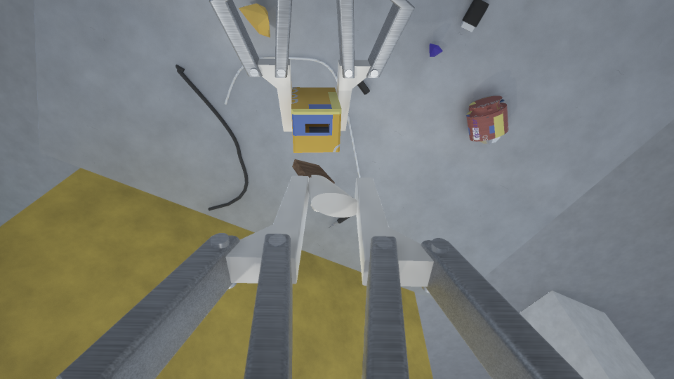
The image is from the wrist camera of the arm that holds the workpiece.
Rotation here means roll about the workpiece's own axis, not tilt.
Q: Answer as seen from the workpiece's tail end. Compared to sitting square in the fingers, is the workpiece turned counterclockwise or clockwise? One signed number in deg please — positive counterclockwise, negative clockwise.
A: -19
